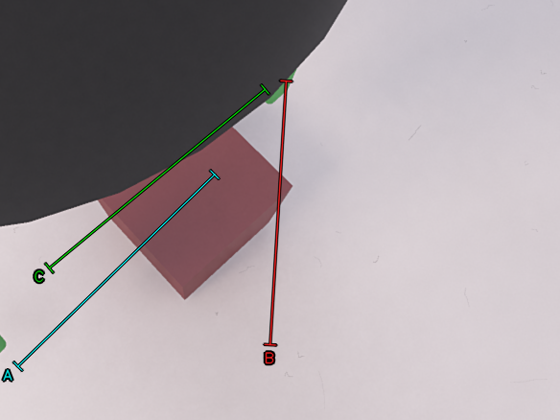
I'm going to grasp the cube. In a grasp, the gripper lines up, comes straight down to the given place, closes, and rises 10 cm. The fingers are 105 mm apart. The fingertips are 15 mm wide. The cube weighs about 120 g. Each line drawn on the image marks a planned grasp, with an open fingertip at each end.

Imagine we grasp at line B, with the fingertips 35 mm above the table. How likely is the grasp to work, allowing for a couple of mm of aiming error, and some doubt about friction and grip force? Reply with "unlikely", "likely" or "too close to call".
unlikely
